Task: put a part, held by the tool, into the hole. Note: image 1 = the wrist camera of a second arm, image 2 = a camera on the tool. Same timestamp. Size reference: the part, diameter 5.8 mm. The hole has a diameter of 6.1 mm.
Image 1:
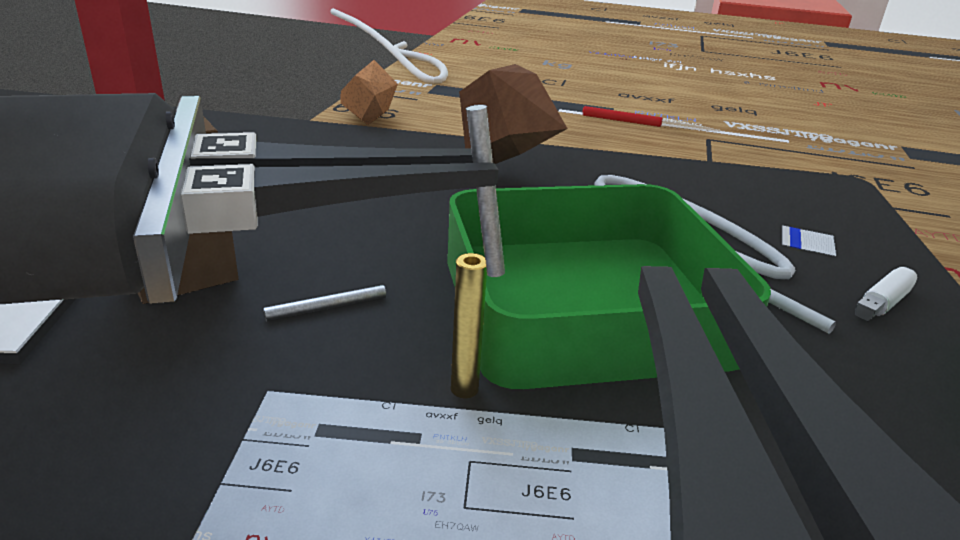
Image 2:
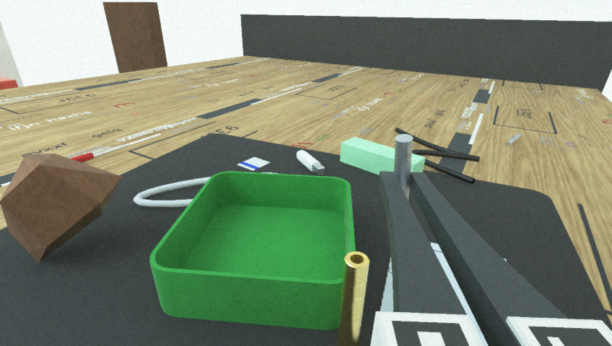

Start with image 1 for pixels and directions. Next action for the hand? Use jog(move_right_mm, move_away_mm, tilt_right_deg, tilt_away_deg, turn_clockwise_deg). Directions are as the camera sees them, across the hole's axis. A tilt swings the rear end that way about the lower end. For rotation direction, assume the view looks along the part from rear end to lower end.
jog(-8.1, 15.9, 10, -5, 0)
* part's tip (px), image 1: (496, 272)
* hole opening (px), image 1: (472, 260)
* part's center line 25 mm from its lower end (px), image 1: (487, 199)
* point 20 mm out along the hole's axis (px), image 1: (475, 208)
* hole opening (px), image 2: (357, 258)
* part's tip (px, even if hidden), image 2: (397, 245)
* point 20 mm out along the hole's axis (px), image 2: (361, 220)
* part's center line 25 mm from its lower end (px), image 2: (400, 200)
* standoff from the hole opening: 5.5 mm
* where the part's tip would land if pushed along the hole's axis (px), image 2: (396, 255)
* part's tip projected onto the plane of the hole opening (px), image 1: (494, 287)
